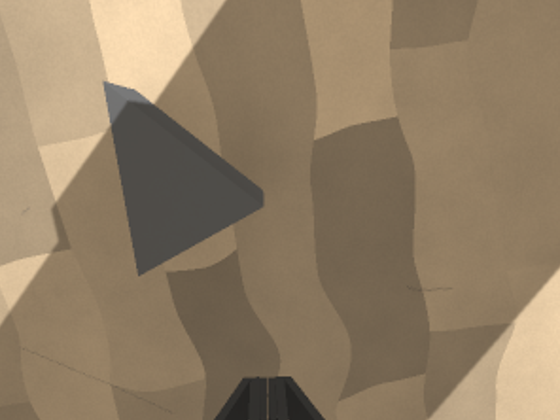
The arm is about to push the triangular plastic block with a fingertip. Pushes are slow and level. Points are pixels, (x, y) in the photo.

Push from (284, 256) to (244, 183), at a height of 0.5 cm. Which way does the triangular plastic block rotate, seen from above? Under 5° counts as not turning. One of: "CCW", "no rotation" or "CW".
CCW
